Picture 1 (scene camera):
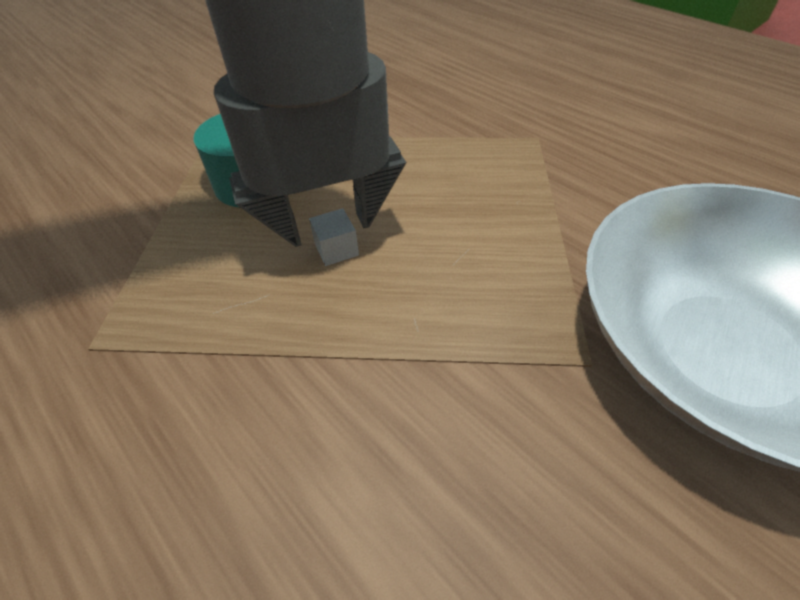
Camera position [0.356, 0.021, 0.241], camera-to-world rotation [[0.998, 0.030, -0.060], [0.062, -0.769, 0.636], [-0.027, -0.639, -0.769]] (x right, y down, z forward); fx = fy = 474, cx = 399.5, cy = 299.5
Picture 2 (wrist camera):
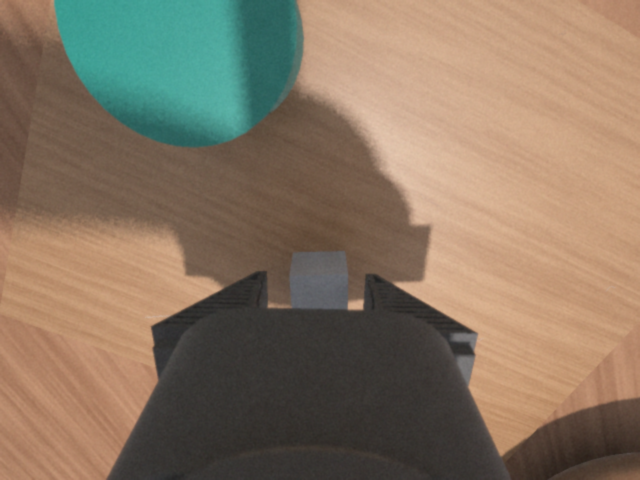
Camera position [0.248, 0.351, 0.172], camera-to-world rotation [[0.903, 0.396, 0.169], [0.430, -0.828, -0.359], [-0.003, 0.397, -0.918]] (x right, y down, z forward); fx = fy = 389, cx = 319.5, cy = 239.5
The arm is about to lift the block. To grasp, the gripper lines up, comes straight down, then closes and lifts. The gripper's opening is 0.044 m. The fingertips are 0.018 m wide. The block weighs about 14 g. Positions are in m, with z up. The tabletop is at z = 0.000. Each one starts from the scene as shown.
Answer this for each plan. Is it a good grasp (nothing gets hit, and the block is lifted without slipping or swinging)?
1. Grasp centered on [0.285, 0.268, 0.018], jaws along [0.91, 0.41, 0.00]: Yes
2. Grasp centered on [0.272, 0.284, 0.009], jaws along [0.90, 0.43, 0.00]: No
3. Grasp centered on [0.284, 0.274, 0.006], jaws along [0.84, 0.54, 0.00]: Yes
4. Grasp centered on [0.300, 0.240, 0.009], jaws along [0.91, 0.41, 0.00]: No
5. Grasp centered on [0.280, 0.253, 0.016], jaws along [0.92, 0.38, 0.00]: No
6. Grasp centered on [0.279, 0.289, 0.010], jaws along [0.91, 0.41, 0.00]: No
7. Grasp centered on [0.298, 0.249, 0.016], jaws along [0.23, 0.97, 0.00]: No
